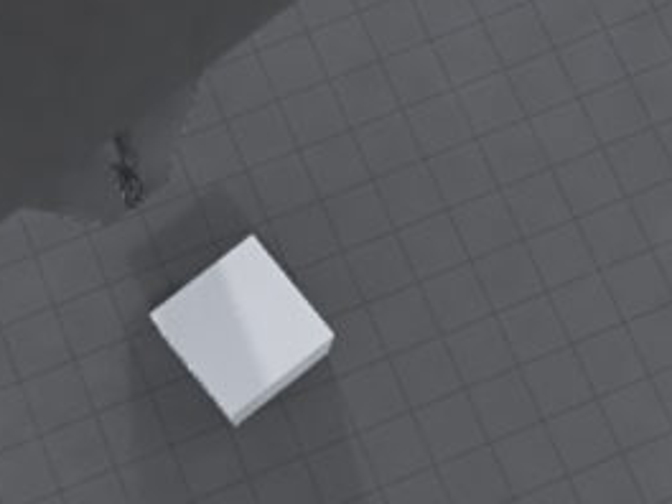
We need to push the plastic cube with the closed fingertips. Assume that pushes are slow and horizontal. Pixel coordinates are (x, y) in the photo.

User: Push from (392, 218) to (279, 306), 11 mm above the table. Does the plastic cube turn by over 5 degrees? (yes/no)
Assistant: no
